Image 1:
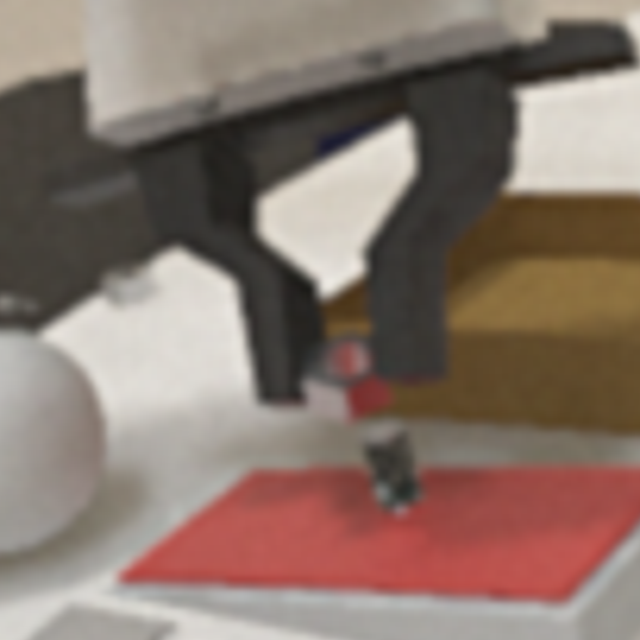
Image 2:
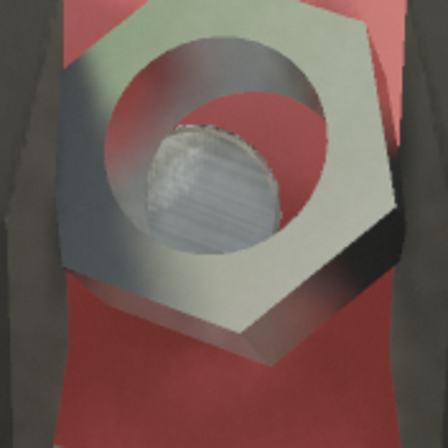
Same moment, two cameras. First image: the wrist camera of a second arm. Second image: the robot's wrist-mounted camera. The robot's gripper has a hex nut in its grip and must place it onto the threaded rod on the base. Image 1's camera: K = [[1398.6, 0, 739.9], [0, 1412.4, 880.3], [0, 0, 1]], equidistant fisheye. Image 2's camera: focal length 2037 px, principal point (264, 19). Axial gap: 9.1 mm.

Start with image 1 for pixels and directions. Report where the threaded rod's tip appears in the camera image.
(381, 430)
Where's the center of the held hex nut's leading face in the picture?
(352, 394)
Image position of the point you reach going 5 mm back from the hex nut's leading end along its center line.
(348, 374)
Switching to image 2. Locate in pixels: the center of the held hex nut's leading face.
(247, 191)
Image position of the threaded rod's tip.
(193, 213)
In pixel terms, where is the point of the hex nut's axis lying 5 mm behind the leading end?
(229, 164)
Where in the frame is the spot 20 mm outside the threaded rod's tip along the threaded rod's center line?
(185, 231)
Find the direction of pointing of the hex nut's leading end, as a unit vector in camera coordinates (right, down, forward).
[0.18, 0.35, 0.92]
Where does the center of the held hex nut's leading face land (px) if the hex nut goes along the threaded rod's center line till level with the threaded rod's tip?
(246, 186)
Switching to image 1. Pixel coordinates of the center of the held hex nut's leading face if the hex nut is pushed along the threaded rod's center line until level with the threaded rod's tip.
(365, 436)
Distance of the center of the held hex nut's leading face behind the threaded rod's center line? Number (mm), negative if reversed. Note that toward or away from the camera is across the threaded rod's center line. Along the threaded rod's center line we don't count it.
-0.3
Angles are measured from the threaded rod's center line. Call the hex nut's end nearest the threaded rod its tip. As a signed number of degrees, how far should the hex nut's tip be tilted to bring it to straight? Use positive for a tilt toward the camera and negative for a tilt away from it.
+20°
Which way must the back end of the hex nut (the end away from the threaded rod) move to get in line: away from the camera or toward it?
Away from the camera
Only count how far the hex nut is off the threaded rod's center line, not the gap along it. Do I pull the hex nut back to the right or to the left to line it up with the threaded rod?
right
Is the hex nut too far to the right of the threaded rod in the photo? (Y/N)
N
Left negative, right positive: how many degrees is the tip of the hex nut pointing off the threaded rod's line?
-4°
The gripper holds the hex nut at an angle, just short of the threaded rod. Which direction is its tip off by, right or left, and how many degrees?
Left, 4 degrees
